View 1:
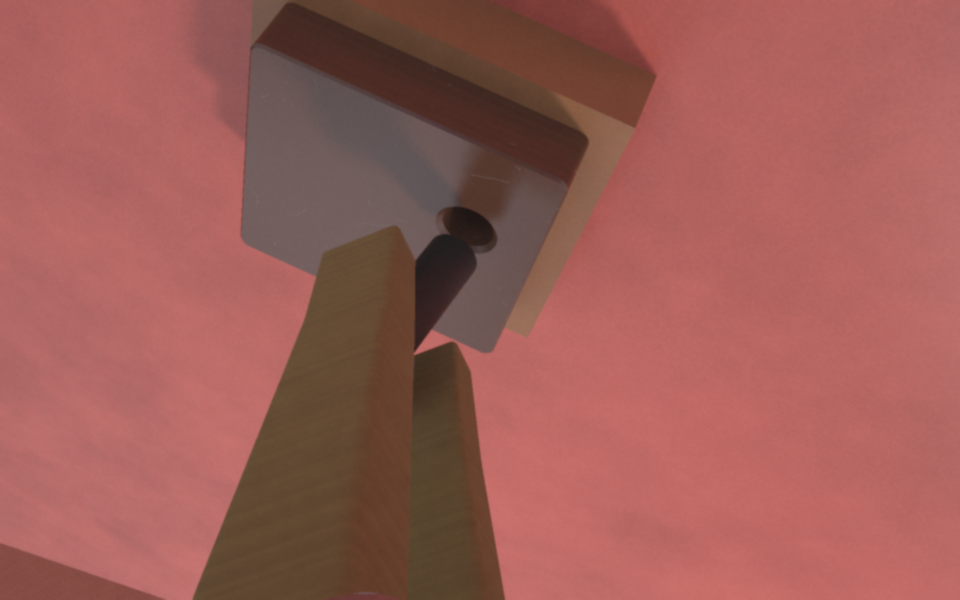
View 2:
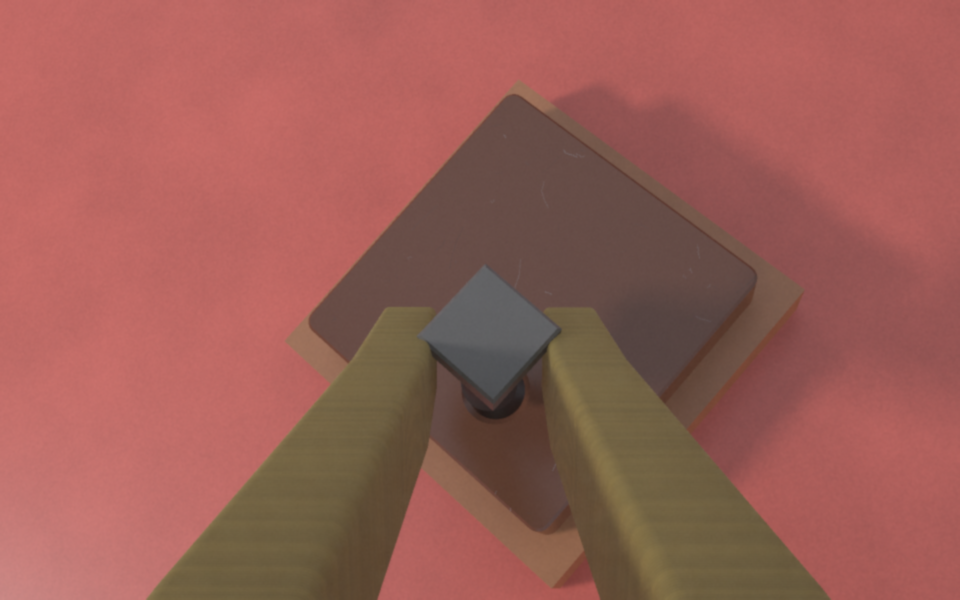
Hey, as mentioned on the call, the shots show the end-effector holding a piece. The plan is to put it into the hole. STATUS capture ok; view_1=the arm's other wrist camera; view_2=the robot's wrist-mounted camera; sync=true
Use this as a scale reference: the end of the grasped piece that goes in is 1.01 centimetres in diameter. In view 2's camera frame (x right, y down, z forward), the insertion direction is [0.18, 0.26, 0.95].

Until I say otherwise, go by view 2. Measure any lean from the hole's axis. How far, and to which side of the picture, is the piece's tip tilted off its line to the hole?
10° to the left
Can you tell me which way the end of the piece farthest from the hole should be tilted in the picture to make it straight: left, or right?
Left
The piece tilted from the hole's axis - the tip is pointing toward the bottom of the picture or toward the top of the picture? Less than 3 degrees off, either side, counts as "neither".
neither
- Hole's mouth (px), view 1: [466, 230]
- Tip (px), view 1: [453, 255]
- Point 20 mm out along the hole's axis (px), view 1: [427, 306]
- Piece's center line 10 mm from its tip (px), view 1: [428, 287]
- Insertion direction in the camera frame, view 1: [0.35, -0.74, 0.57]
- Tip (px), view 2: [489, 382]
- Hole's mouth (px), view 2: [495, 389]
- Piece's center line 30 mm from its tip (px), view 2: [489, 344]
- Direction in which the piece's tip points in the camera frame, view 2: [0.01, 0.27, 0.96]
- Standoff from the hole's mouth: 7 mm
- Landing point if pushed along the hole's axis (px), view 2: [495, 389]
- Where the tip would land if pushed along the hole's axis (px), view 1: [466, 230]
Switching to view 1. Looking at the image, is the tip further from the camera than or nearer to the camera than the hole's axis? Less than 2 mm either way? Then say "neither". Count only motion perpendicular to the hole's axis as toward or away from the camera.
neither
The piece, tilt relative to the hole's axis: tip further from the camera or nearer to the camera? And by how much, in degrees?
Further, 7 degrees
